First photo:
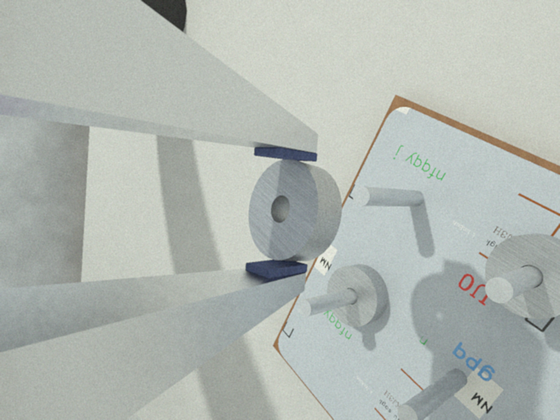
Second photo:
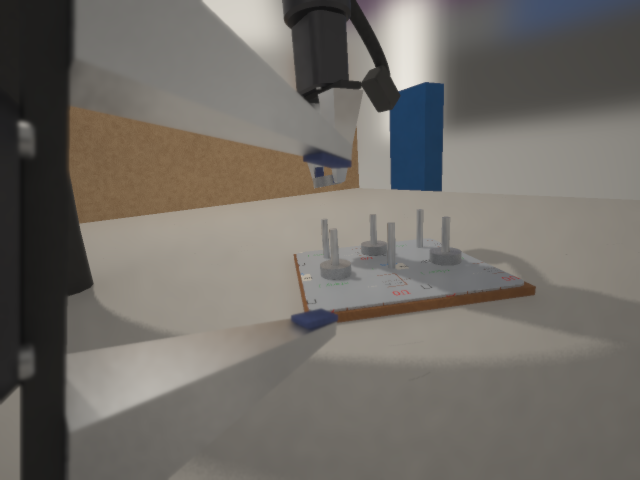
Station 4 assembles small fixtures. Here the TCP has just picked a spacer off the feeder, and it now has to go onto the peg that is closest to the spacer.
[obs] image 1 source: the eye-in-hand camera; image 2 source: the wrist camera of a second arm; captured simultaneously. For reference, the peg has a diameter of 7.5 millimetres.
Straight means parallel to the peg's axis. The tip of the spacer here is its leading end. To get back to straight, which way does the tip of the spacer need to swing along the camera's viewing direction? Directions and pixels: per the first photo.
Away from the camera

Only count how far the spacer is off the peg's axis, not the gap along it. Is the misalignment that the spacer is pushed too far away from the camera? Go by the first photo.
No

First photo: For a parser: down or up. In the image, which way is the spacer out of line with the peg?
down

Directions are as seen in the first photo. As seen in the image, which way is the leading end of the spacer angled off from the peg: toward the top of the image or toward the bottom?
bottom

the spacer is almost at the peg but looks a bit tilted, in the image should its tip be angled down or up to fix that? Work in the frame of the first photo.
its tip should be angled up.

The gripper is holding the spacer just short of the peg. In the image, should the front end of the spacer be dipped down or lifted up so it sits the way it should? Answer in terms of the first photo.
up
